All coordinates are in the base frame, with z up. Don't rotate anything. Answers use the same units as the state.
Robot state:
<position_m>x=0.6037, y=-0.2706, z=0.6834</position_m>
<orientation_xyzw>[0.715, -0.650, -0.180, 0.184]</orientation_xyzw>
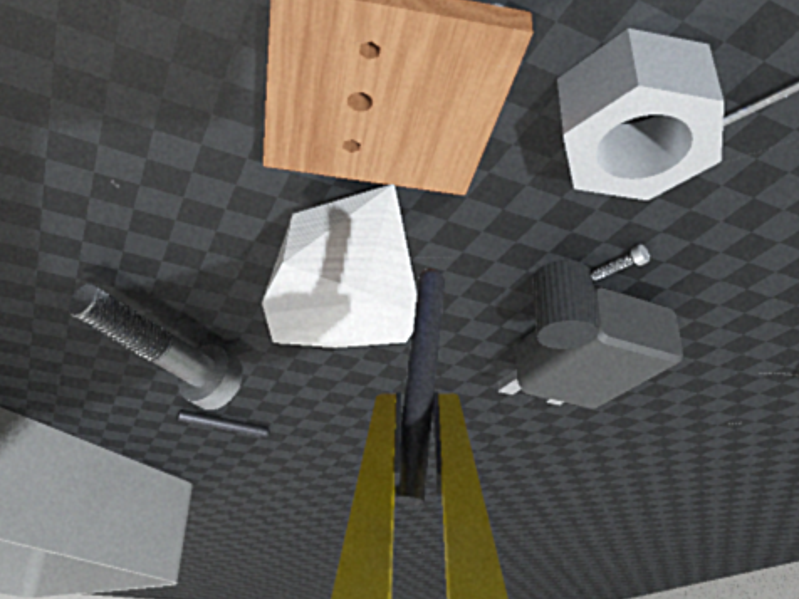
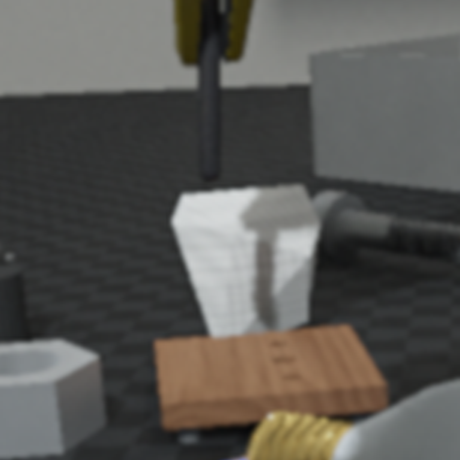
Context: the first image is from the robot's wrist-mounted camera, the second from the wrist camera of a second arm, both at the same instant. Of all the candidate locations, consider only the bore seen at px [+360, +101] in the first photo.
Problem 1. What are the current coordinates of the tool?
x=0.6037, y=-0.2706, z=0.6834

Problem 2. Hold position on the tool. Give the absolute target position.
x=0.6037, y=-0.2706, z=0.6834

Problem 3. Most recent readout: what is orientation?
[0.715, -0.650, -0.180, 0.184]
